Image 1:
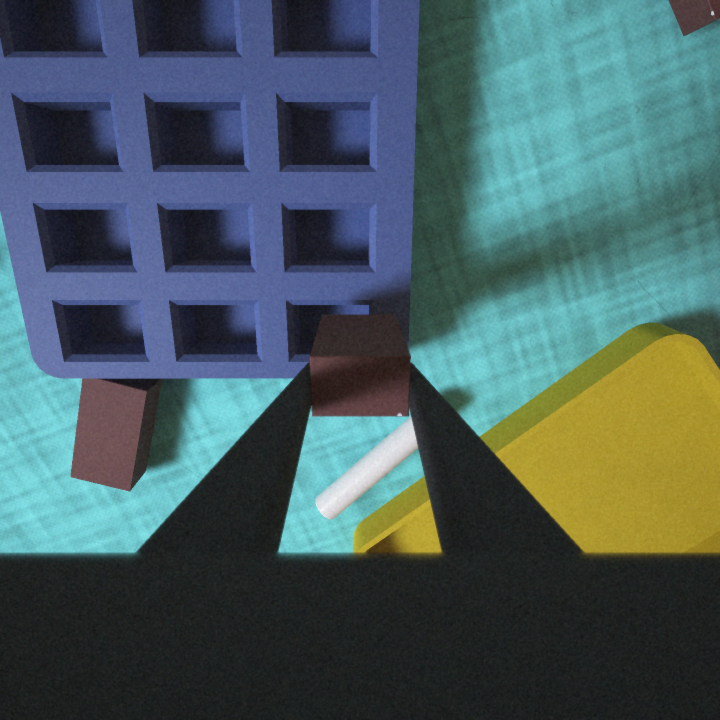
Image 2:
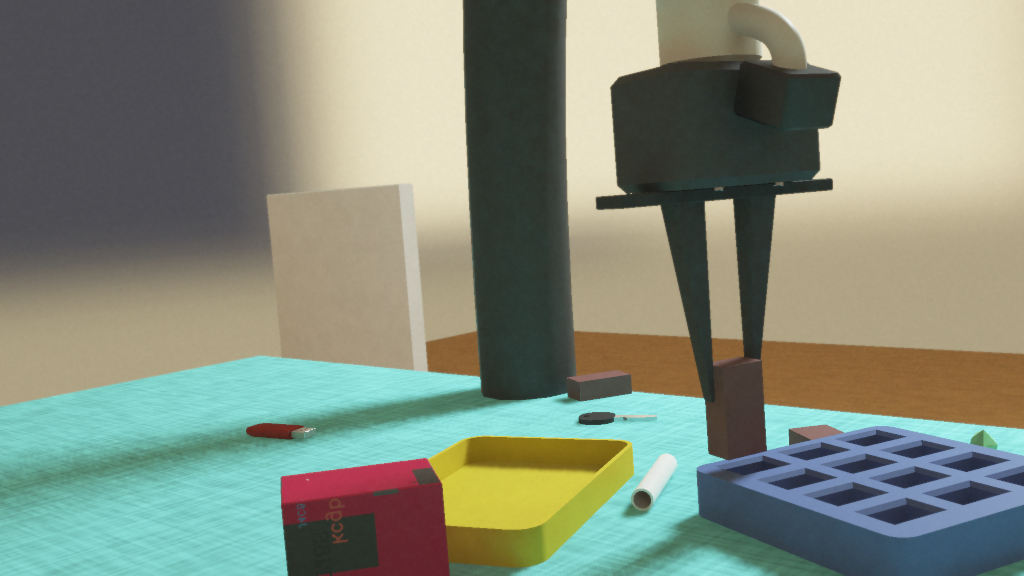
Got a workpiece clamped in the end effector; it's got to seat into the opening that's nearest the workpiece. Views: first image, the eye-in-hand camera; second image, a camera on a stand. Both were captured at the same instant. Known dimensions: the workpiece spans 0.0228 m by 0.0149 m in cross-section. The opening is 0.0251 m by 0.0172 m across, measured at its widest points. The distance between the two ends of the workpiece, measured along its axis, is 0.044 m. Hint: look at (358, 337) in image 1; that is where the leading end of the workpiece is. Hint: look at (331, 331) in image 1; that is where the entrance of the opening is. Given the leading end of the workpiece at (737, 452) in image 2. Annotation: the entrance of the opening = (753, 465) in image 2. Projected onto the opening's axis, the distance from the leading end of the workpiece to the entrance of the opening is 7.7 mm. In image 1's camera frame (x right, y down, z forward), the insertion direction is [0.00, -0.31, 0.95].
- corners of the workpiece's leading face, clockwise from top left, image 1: (322, 314), (395, 314), (394, 359), (323, 359)
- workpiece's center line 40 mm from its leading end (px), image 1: (360, 381)
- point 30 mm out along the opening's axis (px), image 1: (325, 359)
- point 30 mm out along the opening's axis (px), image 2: (750, 403)
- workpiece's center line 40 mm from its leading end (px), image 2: (732, 369)
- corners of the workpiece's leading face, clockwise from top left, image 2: (708, 454), (746, 445), (767, 451), (728, 460)
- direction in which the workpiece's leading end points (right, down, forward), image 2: [0.08, 0.99, 0.10]
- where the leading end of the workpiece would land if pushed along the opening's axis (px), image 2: (738, 468)
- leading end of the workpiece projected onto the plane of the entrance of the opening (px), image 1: (358, 331)

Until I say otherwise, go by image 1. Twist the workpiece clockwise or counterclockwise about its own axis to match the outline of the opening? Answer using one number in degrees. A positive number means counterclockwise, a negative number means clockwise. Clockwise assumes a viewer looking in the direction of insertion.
0

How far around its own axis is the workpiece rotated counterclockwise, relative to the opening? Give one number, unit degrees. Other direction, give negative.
0

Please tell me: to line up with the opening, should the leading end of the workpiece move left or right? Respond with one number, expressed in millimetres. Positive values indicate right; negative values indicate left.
-9.1

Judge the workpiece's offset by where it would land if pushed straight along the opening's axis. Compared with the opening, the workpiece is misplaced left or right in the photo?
Right

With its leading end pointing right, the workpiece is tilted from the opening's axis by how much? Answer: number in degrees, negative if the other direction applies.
-1
